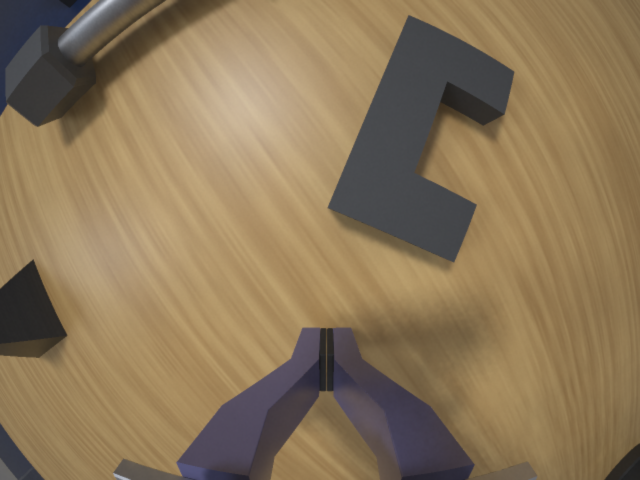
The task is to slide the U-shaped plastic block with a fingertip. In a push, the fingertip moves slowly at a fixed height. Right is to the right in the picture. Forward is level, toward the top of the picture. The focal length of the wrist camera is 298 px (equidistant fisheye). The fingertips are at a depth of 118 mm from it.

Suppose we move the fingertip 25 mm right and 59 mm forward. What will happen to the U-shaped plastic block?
It slides along with almost no turn.

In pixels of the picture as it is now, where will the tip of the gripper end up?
(391, 200)

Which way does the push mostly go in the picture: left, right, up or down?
up

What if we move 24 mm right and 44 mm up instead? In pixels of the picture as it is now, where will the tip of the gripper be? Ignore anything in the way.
(408, 407)

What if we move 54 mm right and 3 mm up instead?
(452, 342)
